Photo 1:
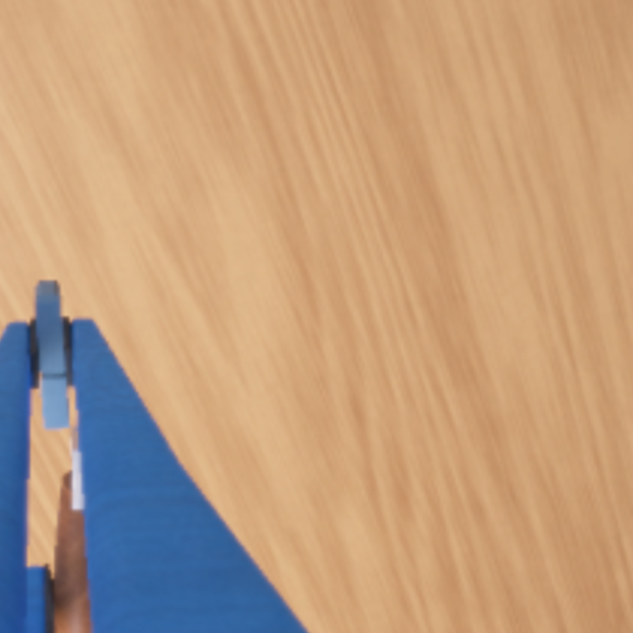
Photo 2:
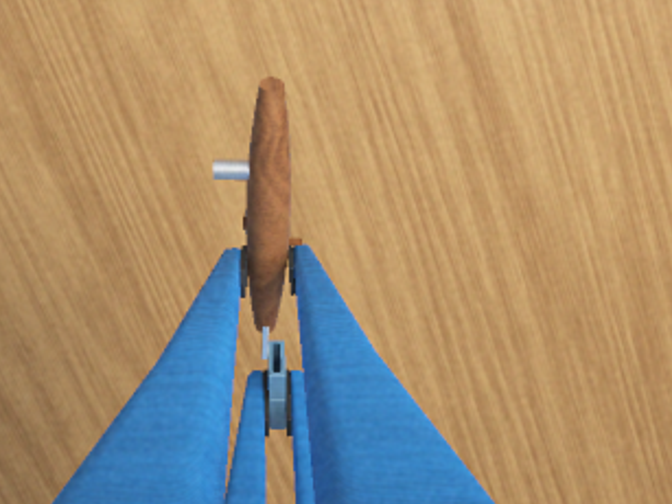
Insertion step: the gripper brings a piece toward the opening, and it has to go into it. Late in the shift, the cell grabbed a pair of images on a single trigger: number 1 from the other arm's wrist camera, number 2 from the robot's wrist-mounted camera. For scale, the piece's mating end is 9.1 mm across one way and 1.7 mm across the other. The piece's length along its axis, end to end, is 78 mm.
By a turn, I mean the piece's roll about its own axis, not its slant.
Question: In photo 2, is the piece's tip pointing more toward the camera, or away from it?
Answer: away
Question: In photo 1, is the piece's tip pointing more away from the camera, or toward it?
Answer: toward
